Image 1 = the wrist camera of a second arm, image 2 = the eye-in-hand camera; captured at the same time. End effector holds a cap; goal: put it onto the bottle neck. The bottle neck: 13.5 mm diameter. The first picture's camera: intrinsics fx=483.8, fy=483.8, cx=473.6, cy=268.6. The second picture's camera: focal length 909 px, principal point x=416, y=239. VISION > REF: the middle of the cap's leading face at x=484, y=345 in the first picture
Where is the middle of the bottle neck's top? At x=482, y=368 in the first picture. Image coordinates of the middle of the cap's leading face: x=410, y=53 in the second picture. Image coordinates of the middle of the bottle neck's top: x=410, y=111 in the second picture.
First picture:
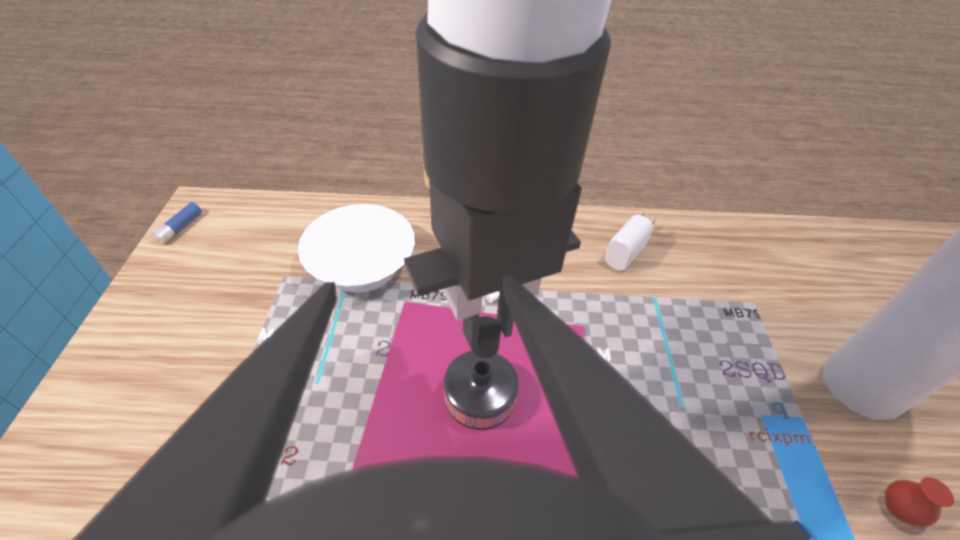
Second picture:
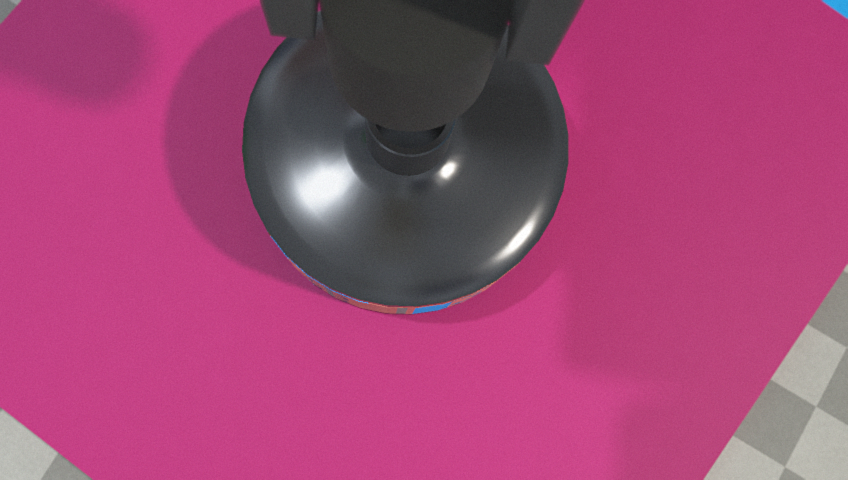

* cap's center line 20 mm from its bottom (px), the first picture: x=486, y=328
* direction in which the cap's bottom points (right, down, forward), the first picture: [-0.03, 0.67, 0.74]
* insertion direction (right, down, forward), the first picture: [-0.03, 0.67, 0.74]
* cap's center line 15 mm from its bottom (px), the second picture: x=415, y=1
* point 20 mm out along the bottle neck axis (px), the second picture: x=416, y=65
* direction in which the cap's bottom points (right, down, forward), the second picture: [-0.04, 0.15, 0.99]
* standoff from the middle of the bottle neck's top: 26.8 mm
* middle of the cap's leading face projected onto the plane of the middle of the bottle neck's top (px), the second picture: x=403, y=116
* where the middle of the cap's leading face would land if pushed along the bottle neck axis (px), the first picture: x=483, y=366

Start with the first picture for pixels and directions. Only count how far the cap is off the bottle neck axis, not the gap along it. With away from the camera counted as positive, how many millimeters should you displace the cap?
-1.3 mm
